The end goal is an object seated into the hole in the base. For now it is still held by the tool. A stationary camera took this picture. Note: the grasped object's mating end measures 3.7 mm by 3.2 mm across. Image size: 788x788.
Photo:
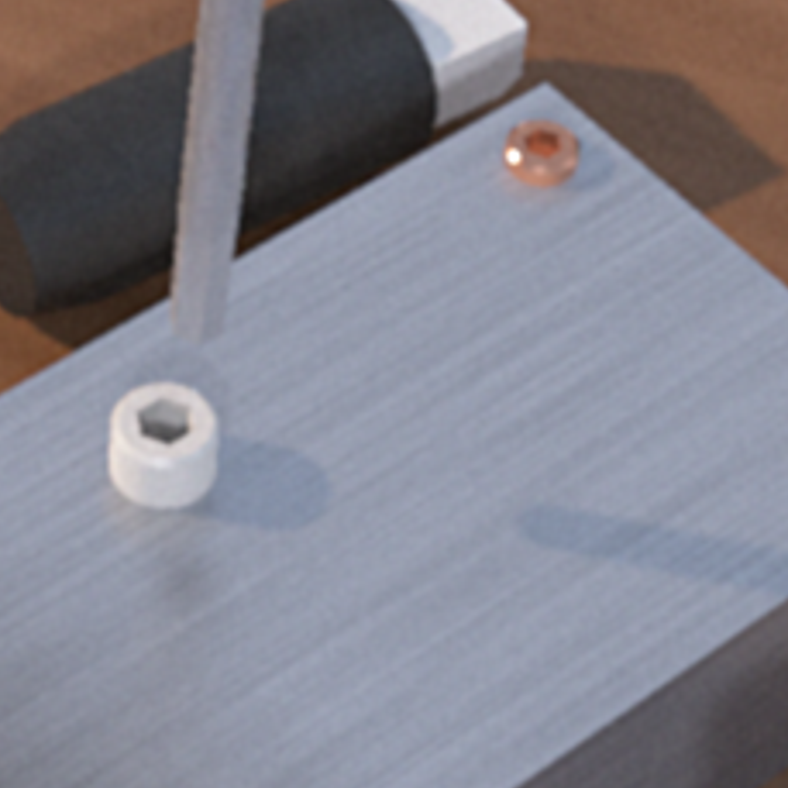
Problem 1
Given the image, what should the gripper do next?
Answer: Tilt the object's upper end 2 degrees left, pivoting on its leading end. Move the object 1.6 mm left and 1.1 mm to the near side. Then push it straight in.
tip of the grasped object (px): [196, 326]
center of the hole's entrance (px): [165, 421]
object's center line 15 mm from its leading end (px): [214, 162]
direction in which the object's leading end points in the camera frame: [-0.08, 0.78, 0.62]
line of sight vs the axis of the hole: 40 degrees
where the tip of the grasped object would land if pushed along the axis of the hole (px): [191, 409]
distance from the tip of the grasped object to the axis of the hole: 2.0 mm
